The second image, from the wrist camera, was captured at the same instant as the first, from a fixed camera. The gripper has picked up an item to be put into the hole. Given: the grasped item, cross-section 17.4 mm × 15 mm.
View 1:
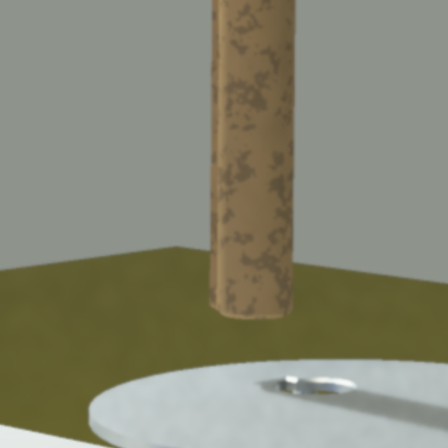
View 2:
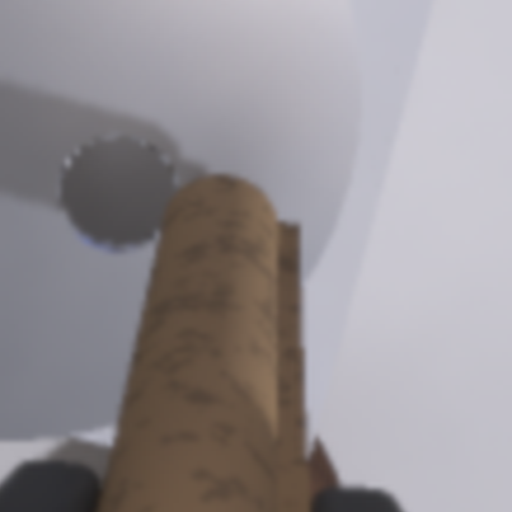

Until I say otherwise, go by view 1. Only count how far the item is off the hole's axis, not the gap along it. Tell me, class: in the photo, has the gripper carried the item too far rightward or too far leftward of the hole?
It has carried it too far leftward.

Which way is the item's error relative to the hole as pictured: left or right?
Left

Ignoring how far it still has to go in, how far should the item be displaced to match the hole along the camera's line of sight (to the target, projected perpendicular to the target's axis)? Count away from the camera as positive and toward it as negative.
-8.0 mm

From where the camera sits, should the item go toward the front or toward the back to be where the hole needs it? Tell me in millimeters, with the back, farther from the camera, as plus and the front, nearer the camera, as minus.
-8.0 mm

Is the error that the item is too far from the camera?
Yes
